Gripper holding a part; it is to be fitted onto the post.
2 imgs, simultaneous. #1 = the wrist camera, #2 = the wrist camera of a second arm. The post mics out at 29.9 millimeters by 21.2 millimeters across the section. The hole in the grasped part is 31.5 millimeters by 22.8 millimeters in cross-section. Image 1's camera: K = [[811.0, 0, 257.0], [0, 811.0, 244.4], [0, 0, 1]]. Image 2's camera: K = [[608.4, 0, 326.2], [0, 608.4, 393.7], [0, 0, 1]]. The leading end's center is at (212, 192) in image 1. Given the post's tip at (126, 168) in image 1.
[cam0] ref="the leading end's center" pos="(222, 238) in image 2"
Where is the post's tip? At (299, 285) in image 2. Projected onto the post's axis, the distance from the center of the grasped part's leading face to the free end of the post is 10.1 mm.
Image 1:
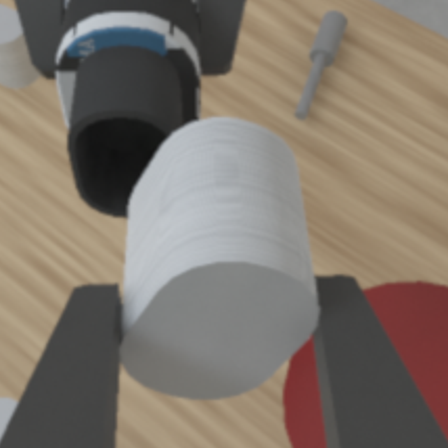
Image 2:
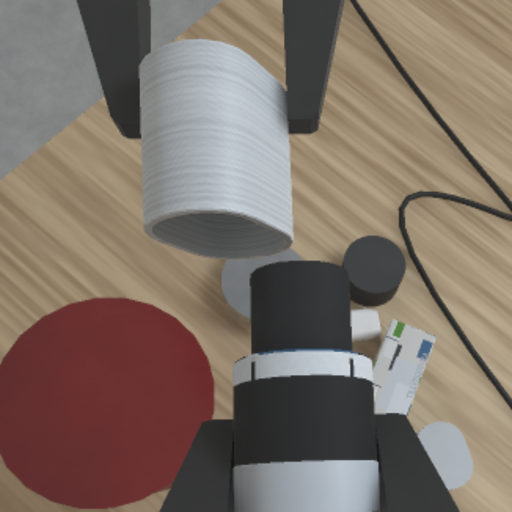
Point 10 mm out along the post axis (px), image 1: (123, 206)
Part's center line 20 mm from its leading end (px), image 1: (215, 271)
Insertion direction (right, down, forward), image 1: [-0.05, -0.78, 0.63]
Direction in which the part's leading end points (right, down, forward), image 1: [-0.06, -0.71, 0.70]
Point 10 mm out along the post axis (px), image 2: (298, 243)
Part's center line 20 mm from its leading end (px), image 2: (218, 149)
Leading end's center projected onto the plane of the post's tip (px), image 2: (222, 282)
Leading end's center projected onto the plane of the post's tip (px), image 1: (211, 153)
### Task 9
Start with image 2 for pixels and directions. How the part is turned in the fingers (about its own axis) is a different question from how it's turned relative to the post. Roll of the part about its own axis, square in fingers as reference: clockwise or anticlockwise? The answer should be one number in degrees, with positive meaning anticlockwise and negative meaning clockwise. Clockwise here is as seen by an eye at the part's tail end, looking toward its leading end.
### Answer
-30
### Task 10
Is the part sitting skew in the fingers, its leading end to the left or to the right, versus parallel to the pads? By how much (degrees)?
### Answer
0°
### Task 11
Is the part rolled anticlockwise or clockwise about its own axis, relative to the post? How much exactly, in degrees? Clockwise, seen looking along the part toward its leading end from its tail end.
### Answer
30° clockwise
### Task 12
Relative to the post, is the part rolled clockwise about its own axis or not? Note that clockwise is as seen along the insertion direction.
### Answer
Yes
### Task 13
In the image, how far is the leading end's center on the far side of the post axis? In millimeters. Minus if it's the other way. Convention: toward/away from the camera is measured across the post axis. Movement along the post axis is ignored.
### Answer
-2.4
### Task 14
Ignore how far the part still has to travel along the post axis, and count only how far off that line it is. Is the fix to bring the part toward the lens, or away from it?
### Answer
Away from the lens, 2.4 mm.
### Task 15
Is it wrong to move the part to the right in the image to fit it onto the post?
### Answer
No
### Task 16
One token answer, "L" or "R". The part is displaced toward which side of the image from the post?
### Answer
L
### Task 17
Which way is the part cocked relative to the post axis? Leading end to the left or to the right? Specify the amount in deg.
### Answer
1° right
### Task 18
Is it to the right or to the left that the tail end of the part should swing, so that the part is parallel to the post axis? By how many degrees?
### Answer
1° right
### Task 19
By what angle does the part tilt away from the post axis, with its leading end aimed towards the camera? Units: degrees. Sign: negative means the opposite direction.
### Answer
-5
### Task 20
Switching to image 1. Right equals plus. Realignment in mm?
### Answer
-16.3 mm
